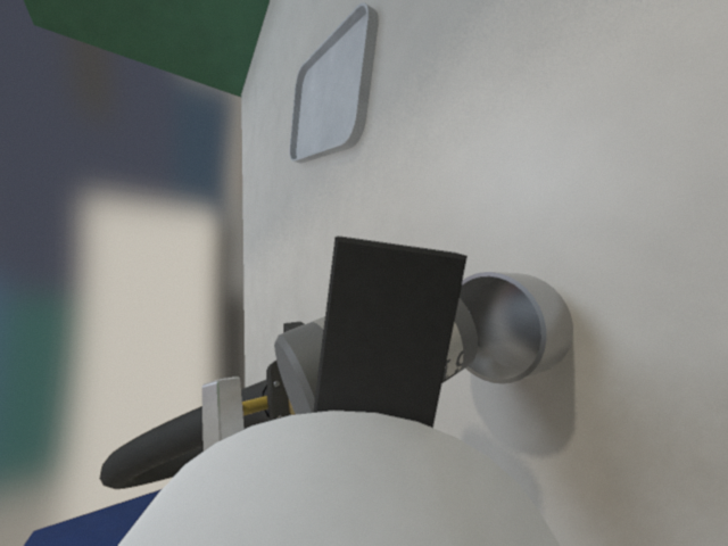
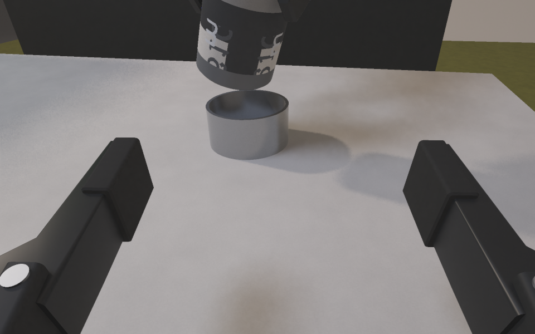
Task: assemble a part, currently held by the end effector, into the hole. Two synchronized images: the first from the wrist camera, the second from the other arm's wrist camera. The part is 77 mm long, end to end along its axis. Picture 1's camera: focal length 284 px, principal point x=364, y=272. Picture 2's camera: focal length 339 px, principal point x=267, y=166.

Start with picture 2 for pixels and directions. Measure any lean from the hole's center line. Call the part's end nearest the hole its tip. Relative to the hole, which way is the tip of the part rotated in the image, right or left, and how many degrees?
Left, 13.5 degrees
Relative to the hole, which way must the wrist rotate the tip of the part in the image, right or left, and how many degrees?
Right, 13.5 degrees
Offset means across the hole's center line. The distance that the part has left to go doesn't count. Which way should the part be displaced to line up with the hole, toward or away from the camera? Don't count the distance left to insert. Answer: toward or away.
away
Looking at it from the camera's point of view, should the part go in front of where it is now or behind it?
behind
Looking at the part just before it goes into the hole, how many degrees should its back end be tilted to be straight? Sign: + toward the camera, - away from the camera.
-13.4°
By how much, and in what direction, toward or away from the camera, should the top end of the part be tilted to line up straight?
13.4° away from the camera
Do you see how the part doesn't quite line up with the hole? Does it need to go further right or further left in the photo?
It needs to go further right.
